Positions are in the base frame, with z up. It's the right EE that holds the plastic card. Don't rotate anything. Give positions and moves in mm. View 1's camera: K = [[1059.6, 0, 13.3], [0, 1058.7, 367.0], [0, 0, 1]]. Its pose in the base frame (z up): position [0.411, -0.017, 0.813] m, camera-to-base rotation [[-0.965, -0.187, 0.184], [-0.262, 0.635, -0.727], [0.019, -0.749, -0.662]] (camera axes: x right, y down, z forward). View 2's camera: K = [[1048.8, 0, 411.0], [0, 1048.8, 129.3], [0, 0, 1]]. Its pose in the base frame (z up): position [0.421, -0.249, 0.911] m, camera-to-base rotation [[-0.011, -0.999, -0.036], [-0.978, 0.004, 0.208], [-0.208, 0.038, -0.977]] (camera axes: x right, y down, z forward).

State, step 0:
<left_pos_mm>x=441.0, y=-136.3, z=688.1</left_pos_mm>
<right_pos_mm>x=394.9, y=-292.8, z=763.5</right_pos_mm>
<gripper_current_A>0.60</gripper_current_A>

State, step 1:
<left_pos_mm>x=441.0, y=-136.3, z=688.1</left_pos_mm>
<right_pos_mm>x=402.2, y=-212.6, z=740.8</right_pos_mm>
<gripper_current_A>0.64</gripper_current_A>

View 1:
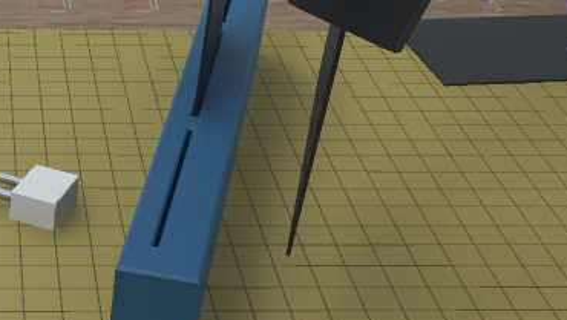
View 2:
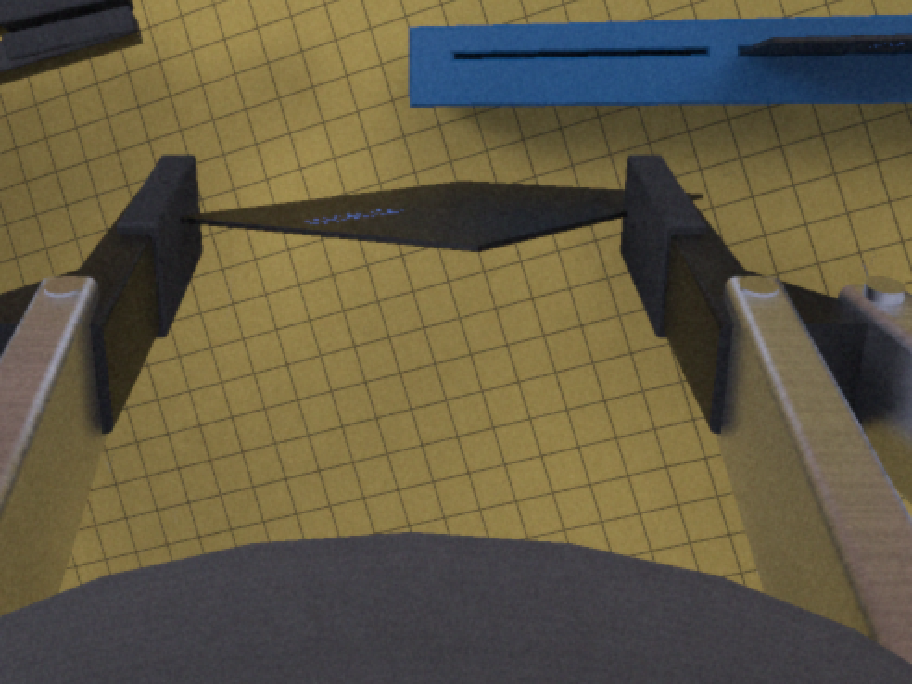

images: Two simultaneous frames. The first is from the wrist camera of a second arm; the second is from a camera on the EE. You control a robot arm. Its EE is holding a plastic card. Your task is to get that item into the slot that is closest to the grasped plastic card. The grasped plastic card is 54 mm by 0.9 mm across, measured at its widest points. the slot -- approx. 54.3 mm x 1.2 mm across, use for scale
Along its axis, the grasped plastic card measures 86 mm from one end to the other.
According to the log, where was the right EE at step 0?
x=394.9, y=-292.8, z=763.5
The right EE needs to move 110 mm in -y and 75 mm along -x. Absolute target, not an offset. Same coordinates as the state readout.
x=327.2, y=-322.6, z=740.8
